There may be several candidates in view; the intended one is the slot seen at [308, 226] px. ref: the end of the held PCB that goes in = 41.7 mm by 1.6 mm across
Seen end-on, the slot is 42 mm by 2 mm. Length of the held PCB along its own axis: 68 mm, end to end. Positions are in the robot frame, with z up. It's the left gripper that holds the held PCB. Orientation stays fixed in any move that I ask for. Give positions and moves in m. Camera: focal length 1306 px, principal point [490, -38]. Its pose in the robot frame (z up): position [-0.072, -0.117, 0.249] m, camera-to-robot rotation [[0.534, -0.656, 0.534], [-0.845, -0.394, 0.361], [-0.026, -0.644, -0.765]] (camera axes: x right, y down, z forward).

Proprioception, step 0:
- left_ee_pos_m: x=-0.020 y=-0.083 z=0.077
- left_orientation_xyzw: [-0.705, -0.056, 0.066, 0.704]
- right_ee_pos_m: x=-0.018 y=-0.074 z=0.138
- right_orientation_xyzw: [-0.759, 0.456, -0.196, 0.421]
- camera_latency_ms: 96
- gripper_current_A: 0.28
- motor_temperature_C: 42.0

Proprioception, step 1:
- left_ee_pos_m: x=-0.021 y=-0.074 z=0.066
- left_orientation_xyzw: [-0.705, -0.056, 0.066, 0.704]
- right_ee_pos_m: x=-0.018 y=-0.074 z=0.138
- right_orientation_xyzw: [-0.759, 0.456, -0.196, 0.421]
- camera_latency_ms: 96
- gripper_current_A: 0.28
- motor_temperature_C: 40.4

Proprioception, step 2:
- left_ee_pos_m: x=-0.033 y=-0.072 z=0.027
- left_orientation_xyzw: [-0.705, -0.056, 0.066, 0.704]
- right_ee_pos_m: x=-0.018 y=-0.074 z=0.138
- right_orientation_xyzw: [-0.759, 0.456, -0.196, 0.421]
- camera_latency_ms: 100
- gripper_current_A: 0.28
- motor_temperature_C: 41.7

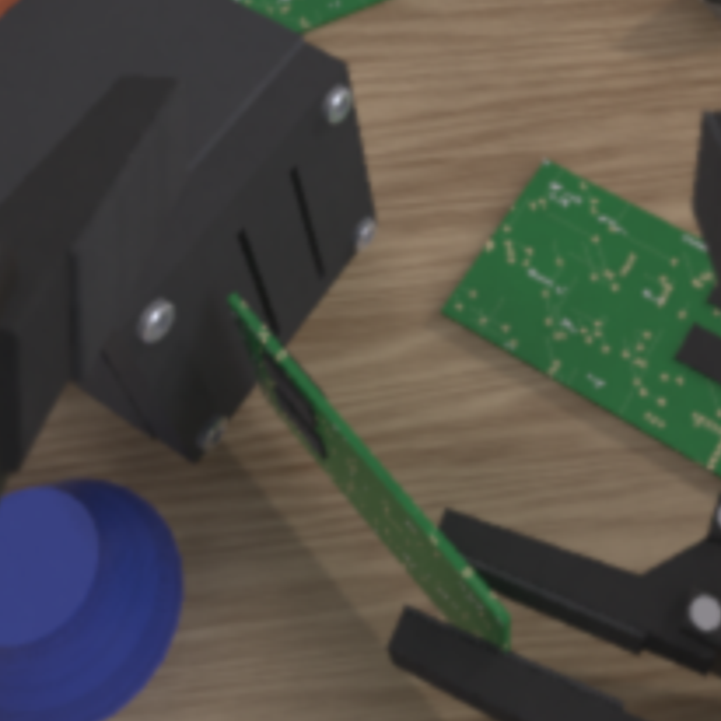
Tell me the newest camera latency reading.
100 ms
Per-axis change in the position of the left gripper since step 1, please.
x=-0.012 y=0.002 z=-0.039
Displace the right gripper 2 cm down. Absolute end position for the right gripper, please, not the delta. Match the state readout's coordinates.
x=-0.018 y=-0.074 z=0.118
